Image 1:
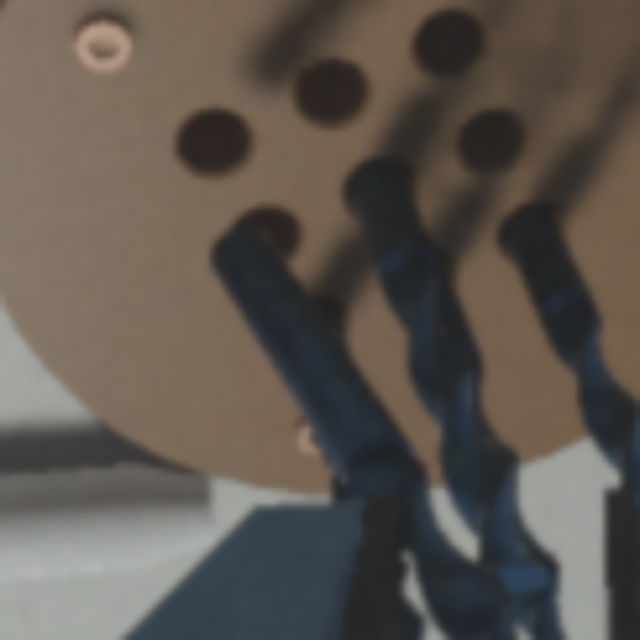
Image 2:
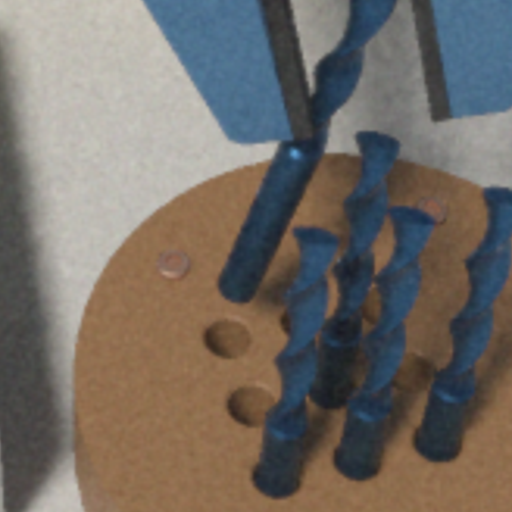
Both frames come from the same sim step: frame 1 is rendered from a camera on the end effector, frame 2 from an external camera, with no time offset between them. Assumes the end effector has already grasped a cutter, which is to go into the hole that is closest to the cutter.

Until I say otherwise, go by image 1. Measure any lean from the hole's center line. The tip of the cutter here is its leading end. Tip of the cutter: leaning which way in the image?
Left
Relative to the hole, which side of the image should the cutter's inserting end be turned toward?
Right
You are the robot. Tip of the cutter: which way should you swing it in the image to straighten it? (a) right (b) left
a
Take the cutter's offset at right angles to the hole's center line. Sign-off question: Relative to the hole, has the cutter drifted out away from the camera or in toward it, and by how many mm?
Out away from the camera, 1.9 mm
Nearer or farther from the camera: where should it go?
nearer
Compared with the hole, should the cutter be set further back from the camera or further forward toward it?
Further forward
